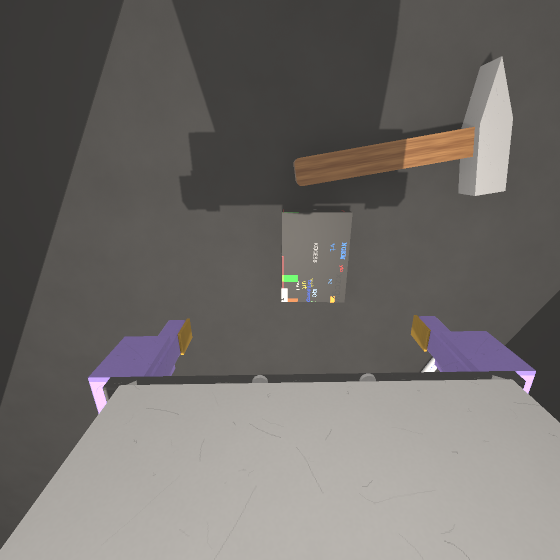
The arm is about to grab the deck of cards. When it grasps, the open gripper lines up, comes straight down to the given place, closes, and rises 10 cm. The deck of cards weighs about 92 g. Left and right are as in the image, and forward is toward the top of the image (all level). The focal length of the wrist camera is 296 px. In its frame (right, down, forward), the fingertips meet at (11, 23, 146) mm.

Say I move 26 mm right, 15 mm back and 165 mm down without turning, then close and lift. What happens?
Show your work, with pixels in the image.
Open fingertips: (261, 258) and (367, 257)
Their height above the table: 8 mm
Way in: clear.
The fingers overlap it by 11 mm from their tips.
Width at the pads: 65 mm
Once gripped, the pads press on it head-on.
Weight: about 92 g
Center of mass: (314, 257), 2 mm horizontally from the middle of where it's gripped
The pads can hold that.
Answer: It's held firmly, and lifts cleanly.
